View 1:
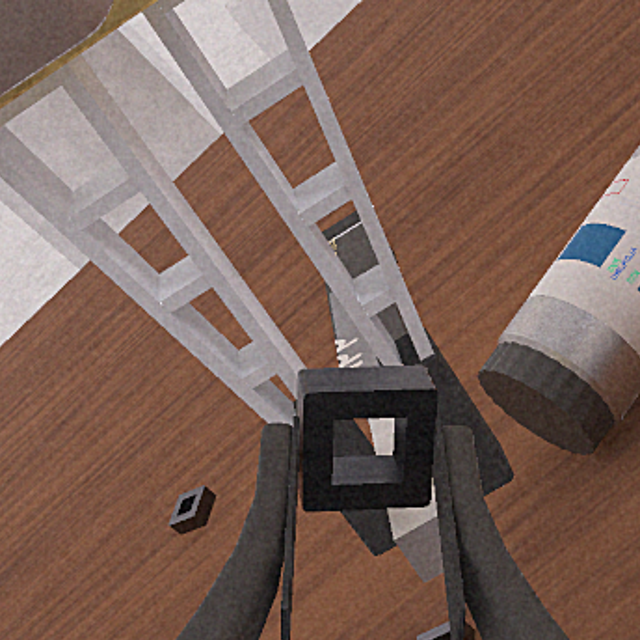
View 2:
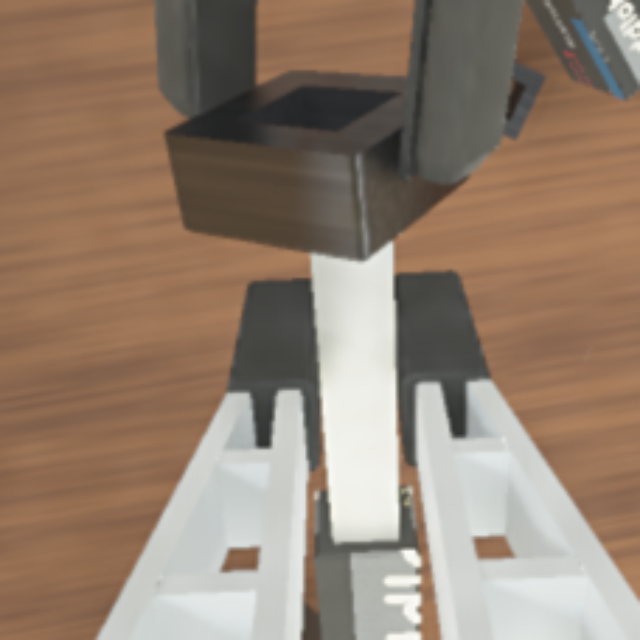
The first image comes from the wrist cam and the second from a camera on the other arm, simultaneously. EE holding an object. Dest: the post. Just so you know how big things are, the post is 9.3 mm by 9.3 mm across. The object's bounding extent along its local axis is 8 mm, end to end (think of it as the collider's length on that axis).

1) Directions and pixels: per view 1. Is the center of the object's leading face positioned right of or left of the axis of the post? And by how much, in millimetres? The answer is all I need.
Left, 6.7 mm
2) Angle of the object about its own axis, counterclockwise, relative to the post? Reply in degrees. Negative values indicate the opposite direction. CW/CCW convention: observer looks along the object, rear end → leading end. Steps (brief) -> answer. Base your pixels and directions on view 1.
Across its leading end, its midline runs from [296, 427] to [423, 422]
Matched to the post, that would run from [306, 458] to [414, 391]
So it's rolled about 33° clockwise
=> -33
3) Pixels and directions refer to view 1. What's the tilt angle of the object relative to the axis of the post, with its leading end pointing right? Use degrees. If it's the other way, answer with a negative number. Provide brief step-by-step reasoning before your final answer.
Leading end at [360, 425]
10 mm back along its center line: [370, 457]
If it were straight, that would be at [366, 456]
The difference has a component of 4.6 px right
At about 7.36 px/mm, that's 4.6 / 7.36 = 0.6 mm
Its rear end leans asin(0.6 / 10) = 3° that way, so its leading end points left
=> -3
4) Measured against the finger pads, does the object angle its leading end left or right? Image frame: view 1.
Left
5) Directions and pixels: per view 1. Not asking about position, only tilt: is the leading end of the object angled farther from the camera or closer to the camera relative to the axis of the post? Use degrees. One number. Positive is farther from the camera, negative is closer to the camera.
-2
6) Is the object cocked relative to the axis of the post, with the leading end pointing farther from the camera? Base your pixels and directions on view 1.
No
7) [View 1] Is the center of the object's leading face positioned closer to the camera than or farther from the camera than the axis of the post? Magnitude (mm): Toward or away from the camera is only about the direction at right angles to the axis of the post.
Closer, 24.7 mm
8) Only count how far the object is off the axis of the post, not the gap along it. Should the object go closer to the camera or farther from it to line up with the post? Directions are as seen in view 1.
Farther
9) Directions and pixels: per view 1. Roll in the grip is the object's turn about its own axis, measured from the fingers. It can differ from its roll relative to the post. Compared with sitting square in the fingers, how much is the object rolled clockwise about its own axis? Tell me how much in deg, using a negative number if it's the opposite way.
1
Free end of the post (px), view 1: [435, 547]
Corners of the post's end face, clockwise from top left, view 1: [393, 540], [446, 510], [475, 554], [424, 583]
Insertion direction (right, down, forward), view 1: [-0.05, -0.44, 0.90]
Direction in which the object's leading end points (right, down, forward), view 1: [-0.12, -0.45, 0.88]
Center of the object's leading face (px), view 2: [329, 204]
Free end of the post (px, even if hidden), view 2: [345, 131]
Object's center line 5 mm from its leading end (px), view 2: [323, 146]
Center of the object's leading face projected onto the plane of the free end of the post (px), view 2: [332, 239]
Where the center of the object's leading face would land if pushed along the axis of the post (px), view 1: [358, 415]
